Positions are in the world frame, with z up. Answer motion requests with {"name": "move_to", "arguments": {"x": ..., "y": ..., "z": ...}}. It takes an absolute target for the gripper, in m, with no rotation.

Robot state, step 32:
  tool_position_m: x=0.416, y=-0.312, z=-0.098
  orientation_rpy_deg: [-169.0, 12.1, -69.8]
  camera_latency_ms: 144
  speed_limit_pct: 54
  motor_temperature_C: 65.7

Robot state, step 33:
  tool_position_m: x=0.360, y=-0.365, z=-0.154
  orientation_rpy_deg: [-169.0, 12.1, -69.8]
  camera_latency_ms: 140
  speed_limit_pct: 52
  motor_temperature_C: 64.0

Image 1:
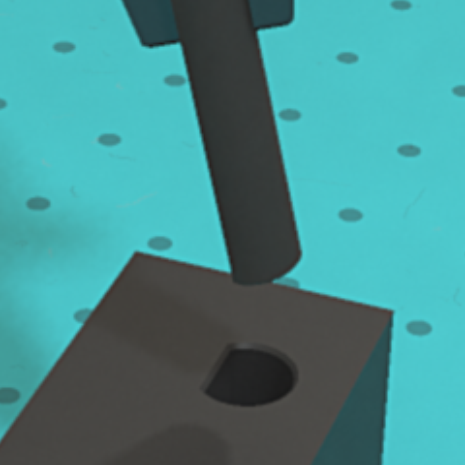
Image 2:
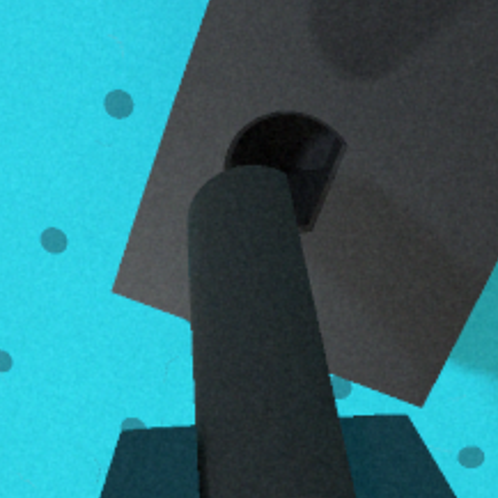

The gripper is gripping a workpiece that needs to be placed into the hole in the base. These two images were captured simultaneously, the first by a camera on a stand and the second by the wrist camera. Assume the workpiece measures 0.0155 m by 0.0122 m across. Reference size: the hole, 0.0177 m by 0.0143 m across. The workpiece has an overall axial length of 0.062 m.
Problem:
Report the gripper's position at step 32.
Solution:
x=0.416, y=-0.312, z=-0.098
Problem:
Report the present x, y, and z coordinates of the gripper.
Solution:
x=0.360, y=-0.365, z=-0.154
